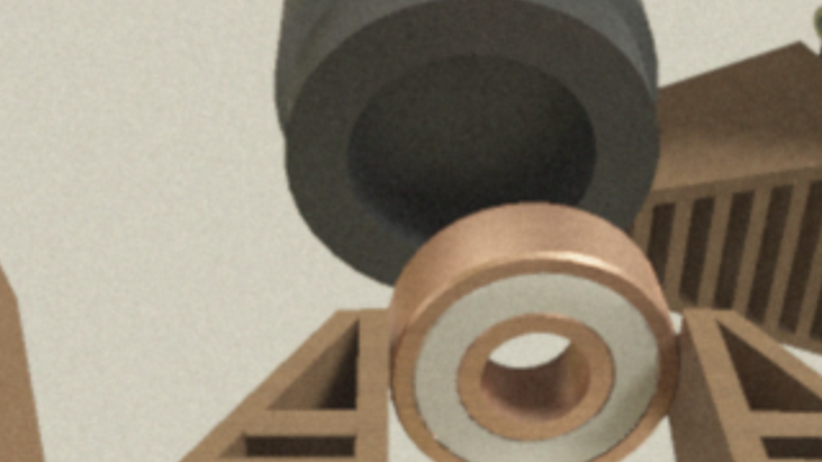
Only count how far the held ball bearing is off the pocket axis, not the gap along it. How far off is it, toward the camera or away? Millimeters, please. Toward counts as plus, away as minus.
-3 mm

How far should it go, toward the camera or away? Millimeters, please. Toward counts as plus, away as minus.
+3 mm

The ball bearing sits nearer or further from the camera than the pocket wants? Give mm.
Further, 3 mm.

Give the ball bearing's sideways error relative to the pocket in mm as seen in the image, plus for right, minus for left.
+3 mm

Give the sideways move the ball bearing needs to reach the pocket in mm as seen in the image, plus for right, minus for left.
-3 mm

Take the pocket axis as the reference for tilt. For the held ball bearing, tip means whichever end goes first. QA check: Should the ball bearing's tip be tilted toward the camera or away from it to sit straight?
The tip should be tilted 9° toward the camera.

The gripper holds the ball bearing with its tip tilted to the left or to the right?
The tip is tilted to the left.

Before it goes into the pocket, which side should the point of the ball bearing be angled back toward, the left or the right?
It should be angled back toward the right.
